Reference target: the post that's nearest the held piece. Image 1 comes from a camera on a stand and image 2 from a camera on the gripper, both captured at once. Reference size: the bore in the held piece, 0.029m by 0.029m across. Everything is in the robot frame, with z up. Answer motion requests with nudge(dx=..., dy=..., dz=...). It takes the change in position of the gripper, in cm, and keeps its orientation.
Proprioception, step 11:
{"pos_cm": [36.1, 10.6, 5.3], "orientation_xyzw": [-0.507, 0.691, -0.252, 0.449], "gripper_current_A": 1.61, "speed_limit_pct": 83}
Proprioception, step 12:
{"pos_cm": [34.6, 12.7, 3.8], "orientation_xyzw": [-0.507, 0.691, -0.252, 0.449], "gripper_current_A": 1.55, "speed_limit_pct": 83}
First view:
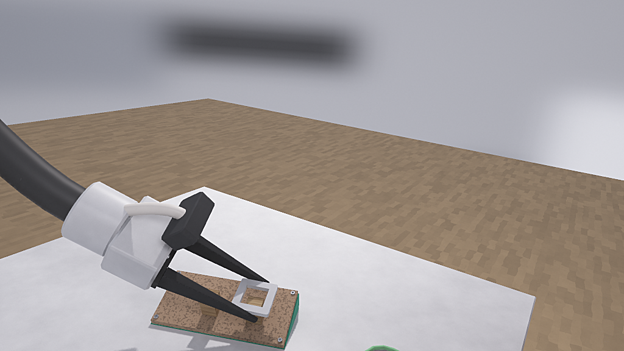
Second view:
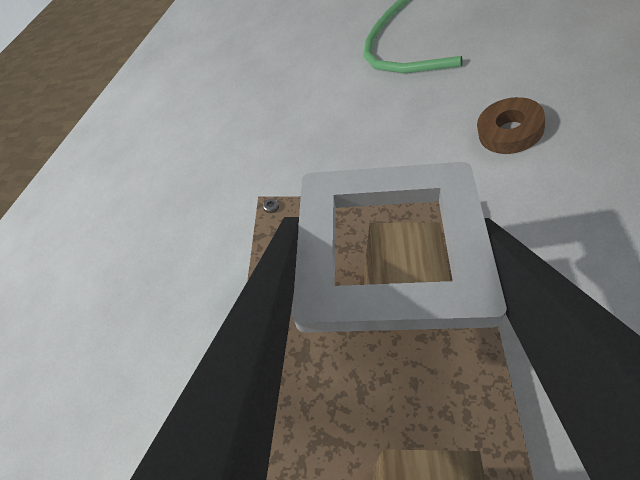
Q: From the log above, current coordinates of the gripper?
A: [34.6, 12.7, 3.8]
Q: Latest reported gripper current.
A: 1.55 A
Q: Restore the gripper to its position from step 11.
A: nudge(dx=1.5, dy=-2.1, dz=1.5)
